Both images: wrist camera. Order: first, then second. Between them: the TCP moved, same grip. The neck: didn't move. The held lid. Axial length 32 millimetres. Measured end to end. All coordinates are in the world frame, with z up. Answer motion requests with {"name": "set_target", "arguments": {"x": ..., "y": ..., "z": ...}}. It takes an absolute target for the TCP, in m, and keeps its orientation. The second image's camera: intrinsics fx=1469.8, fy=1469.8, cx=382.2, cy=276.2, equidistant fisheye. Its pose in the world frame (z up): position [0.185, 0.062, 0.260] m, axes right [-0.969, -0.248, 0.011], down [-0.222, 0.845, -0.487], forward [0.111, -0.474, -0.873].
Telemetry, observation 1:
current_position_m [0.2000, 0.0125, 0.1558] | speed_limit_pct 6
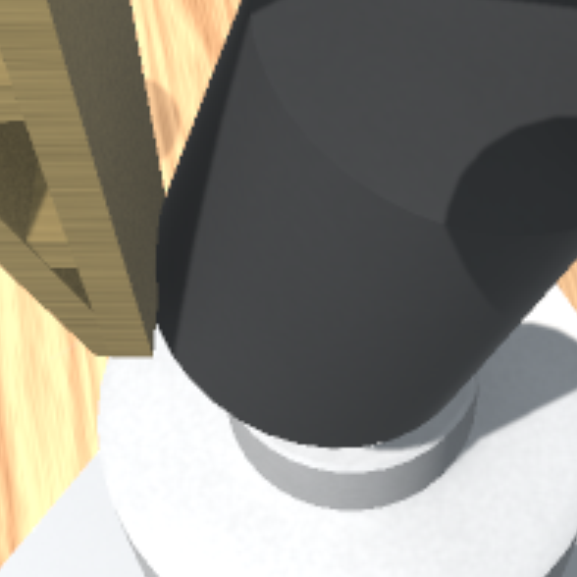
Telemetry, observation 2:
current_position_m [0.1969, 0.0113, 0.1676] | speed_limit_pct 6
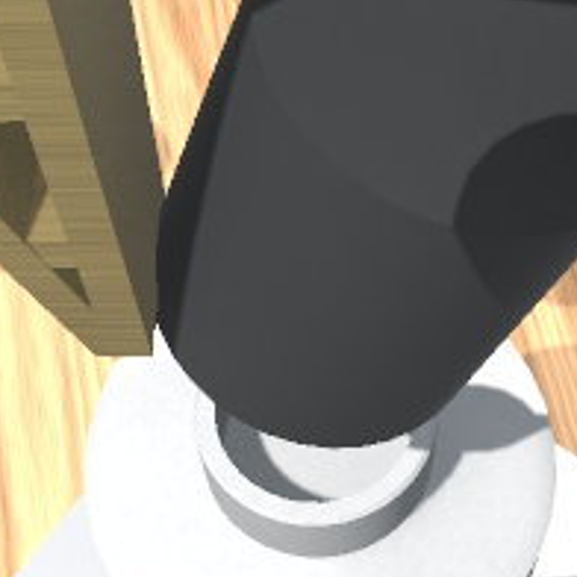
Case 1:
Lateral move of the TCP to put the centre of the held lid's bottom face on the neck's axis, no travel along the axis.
{"name": "set_target", "arguments": {"x": 0.1977, "y": 0.0117, "z": 0.1676}}
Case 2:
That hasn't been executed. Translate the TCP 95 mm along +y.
{"name": "set_target", "arguments": {"x": 0.1969, "y": 0.1063, "z": 0.1676}}
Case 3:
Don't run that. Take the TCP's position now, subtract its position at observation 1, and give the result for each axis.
[-0.0031, -0.0012, 0.0118]
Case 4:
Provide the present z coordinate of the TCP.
0.1676 m
